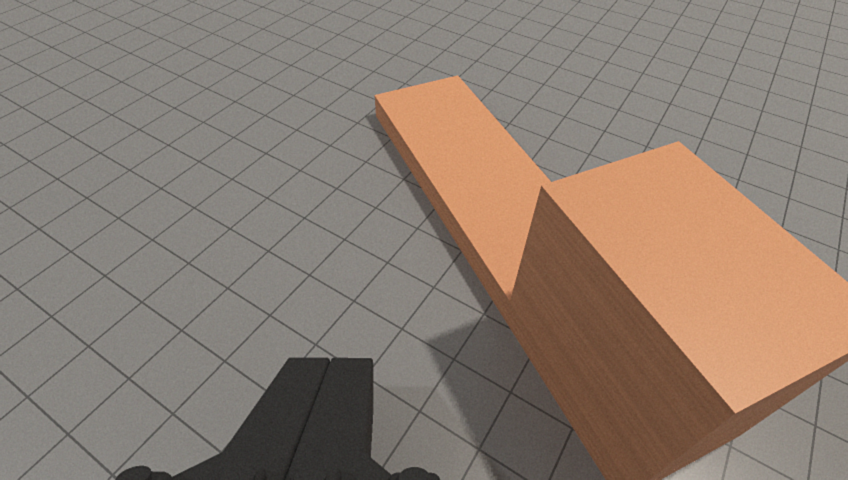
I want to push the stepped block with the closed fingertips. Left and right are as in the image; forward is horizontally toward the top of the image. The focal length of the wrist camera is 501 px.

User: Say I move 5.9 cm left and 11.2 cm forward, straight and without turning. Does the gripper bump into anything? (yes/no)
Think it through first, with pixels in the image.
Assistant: Path of the gripper's tip: (331, 384) to (211, 103)
Height above the table: 1.3 cm to 1.3 cm
Nothing is in the way.
Answer: no

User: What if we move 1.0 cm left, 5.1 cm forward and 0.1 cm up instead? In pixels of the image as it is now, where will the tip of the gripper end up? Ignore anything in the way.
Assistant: (316, 221)
